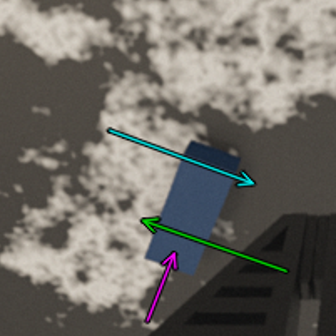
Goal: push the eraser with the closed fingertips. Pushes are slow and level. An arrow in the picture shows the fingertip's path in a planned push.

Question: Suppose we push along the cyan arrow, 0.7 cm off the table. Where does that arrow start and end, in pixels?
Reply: From (109, 130) to (252, 183)

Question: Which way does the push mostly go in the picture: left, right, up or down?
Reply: right

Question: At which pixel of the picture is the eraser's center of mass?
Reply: (192, 208)

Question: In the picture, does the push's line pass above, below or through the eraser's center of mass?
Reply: Above it

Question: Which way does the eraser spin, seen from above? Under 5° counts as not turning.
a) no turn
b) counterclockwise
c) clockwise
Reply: c
